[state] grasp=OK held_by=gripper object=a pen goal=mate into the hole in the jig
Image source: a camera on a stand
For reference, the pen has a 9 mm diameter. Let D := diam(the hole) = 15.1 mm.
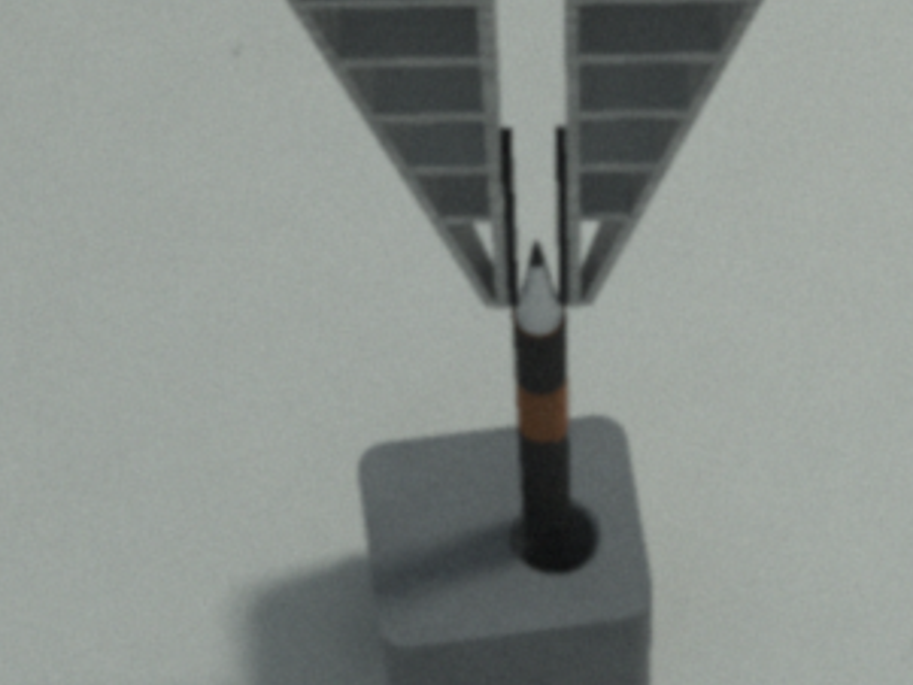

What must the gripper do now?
It's lined up and straight, so guide it straight in.
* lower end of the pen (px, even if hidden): (547, 529)
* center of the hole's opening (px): (555, 536)
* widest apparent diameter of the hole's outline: 82 px
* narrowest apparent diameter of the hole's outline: 72 px
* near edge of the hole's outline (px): (556, 572)
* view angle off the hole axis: 28 degrees
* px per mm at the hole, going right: 5.4
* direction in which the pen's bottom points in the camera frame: [0.01, 0.41, 0.91]
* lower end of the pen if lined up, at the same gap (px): (555, 535)
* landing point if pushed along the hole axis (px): (547, 530)
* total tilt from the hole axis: 0 degrees
